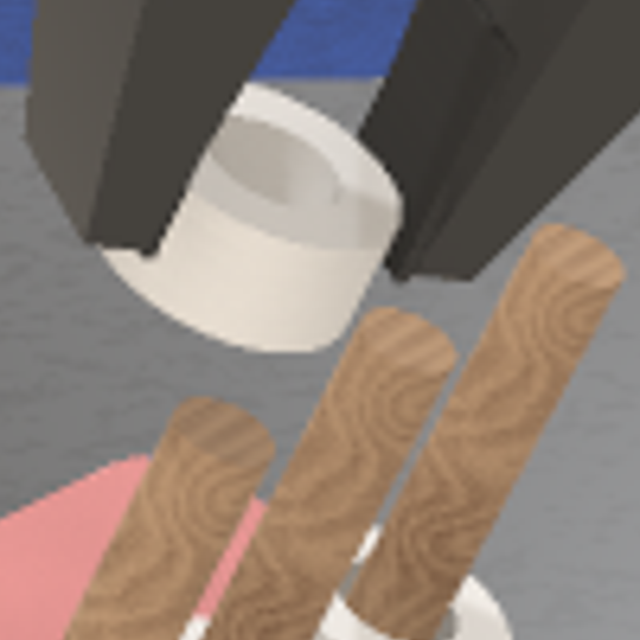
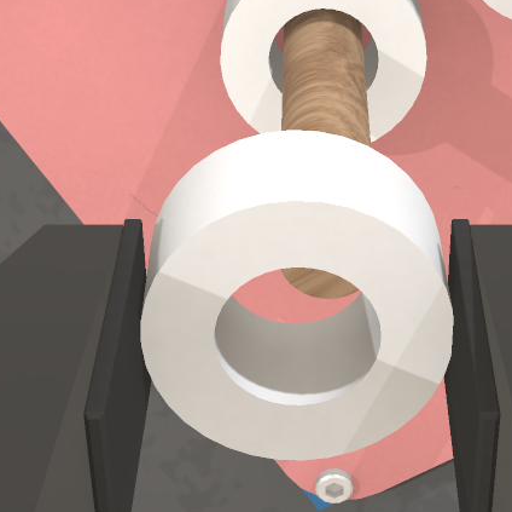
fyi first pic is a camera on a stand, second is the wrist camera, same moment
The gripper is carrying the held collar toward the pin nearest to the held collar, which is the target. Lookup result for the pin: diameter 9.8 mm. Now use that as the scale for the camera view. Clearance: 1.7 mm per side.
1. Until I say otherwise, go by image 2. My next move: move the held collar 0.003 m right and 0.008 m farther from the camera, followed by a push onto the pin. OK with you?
Yes. It's already straight, so go ahead.
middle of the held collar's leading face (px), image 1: (219, 266)
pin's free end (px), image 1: (225, 431)
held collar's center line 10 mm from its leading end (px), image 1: (264, 180)
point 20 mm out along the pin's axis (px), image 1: (310, 259)
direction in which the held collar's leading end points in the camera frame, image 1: [-0.45, 0.75, 0.48]
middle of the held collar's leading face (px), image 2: (295, 259)
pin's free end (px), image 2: (328, 256)
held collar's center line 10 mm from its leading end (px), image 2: (297, 324)
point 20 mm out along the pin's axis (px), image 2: (332, 378)
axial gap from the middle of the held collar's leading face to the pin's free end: 0.013 m
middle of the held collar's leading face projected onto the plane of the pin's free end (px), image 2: (296, 187)
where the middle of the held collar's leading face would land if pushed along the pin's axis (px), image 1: (166, 376)
